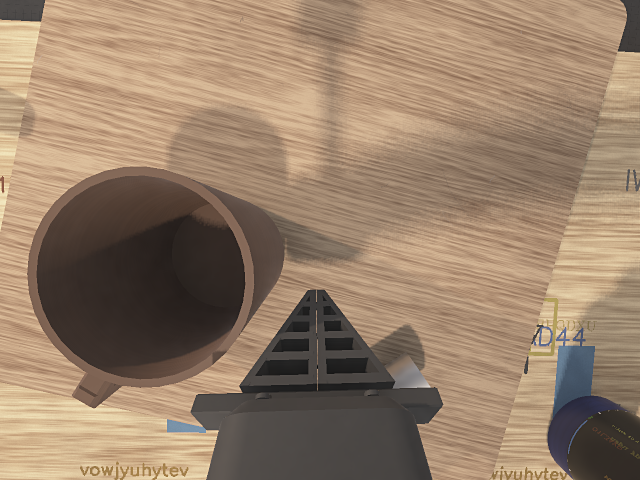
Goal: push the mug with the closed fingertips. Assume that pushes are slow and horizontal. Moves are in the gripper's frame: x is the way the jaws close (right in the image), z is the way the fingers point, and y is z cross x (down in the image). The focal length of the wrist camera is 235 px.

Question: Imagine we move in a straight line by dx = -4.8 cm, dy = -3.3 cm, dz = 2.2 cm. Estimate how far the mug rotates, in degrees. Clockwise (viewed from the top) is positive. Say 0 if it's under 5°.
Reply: -25

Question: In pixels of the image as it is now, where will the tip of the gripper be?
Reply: [224, 224]
